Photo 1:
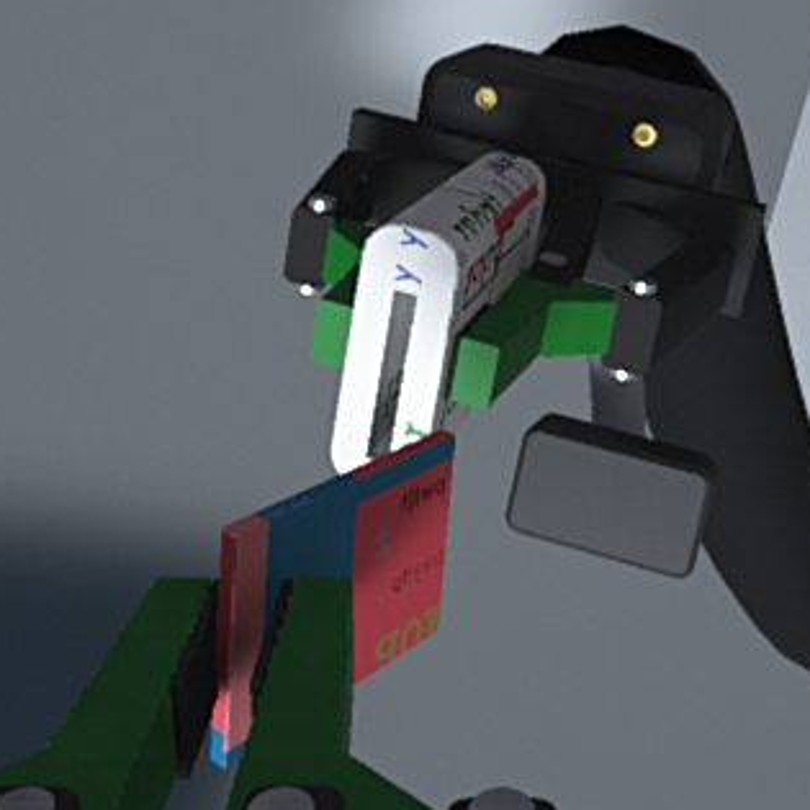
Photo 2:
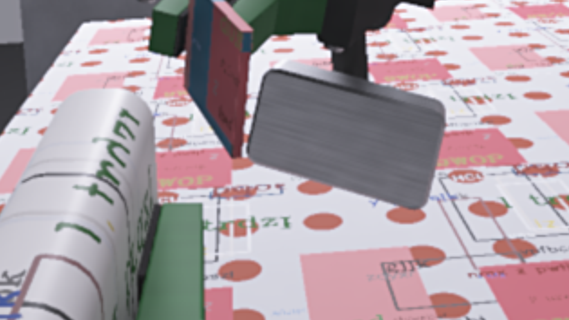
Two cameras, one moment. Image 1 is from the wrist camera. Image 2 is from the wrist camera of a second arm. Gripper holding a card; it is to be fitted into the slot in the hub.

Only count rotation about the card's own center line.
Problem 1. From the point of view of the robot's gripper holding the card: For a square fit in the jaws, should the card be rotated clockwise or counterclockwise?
Counterclockwise
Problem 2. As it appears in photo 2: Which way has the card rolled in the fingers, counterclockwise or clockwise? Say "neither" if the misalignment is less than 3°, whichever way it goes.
Counterclockwise
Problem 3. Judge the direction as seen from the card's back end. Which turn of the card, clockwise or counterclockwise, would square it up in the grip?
Counterclockwise
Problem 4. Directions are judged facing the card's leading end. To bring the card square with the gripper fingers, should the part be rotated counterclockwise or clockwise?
Clockwise
